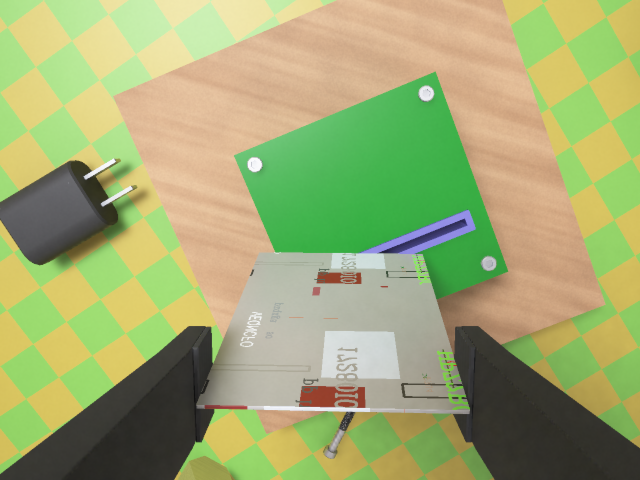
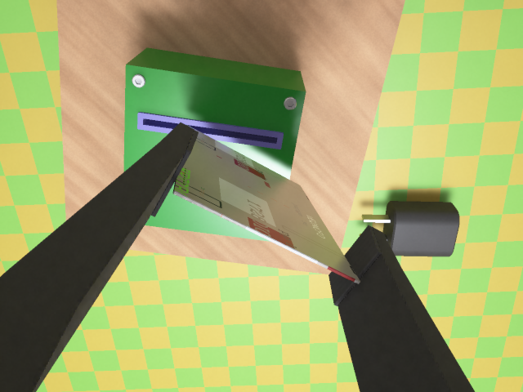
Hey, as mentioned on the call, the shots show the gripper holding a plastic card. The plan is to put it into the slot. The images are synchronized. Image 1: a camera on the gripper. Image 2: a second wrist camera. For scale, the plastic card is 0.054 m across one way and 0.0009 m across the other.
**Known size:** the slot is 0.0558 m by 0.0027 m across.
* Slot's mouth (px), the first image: (389, 252)
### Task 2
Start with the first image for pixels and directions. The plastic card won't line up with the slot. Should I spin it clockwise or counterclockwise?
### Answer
Spin it 22° counterclockwise.
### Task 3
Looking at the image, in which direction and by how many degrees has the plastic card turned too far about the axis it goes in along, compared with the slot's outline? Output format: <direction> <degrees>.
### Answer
clockwise 22
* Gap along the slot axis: 5.8 mm
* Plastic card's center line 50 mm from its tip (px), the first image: (336, 324)
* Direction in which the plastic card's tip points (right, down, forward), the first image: [0.04, -0.34, 0.94]
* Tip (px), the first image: (340, 254)
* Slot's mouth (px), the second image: (210, 131)
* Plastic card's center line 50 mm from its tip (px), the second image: (257, 194)
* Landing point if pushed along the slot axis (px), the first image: (340, 251)
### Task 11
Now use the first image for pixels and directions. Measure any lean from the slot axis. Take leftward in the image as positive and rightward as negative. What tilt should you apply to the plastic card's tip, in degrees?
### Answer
2°
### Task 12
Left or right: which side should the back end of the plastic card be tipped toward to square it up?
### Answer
Right
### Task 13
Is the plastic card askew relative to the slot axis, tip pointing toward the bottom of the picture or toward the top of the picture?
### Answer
Up
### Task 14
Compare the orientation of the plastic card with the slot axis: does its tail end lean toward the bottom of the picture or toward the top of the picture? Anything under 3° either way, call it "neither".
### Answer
Down
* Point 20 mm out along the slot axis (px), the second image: (205, 148)
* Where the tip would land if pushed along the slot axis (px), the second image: (245, 151)
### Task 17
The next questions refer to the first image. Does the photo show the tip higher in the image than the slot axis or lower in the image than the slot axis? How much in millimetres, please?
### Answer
Higher, 0.5 mm
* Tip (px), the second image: (244, 156)
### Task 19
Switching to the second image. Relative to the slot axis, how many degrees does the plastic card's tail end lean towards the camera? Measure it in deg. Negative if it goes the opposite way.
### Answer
9
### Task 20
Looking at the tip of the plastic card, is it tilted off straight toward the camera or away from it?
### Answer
Away
